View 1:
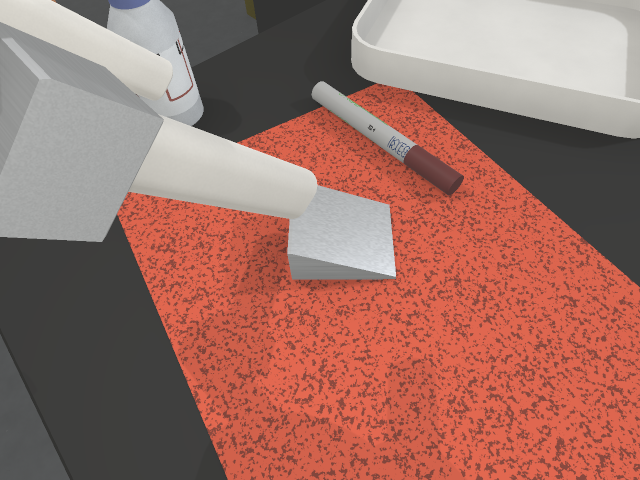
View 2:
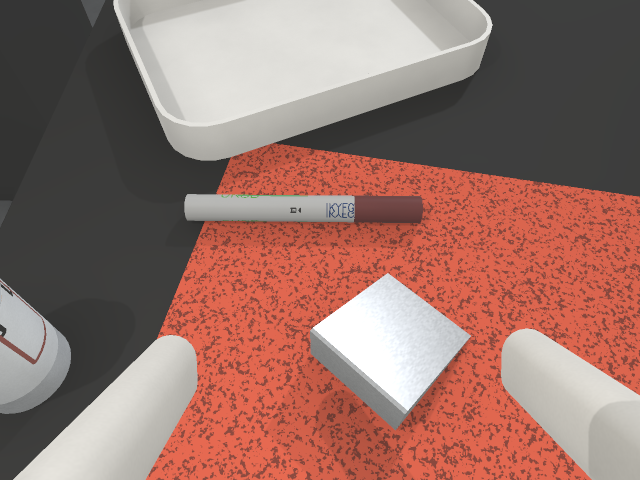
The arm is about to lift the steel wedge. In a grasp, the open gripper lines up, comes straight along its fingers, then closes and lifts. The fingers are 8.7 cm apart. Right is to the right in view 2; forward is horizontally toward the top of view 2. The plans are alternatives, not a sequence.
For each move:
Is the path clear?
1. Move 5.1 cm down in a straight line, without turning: Yes
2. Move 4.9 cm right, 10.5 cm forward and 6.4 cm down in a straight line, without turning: Yes
